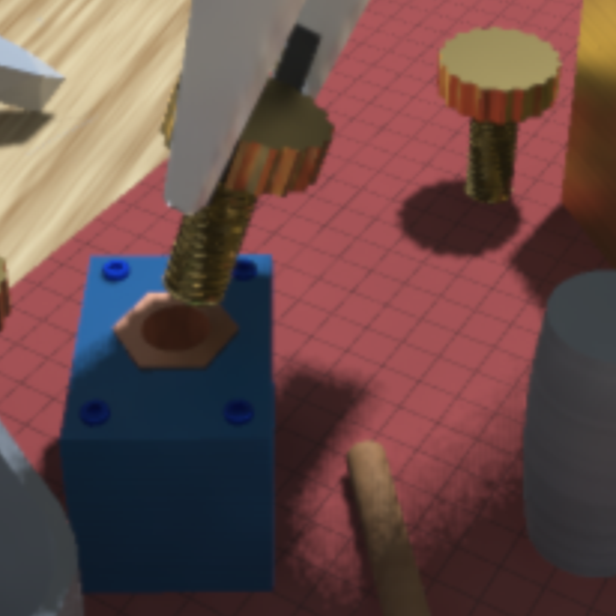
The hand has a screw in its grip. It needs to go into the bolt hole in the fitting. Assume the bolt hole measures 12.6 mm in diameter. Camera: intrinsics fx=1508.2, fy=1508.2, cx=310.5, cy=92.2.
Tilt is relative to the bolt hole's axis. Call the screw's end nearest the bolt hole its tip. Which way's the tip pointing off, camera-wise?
Toward the camera.

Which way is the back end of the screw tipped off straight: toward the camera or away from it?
The back end is tipped away from the camera.

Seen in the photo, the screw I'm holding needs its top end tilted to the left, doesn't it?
Yes

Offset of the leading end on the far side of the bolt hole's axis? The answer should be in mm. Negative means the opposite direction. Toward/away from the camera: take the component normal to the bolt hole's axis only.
+4.3

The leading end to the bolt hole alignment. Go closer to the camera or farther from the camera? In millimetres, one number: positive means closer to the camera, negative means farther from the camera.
+4.3

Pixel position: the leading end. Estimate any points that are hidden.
(192, 289)

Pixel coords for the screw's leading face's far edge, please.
(190, 271)

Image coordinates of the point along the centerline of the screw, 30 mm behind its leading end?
(240, 149)

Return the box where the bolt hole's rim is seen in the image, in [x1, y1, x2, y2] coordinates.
[140, 305, 210, 351]

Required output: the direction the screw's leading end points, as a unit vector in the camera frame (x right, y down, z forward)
[-0.31, 0.86, 0.40]

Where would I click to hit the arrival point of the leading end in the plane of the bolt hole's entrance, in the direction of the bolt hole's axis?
(193, 311)

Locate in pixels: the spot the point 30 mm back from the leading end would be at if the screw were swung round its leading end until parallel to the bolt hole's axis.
(185, 153)

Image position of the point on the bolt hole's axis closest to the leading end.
(174, 305)

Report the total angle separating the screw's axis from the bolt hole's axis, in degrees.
19°
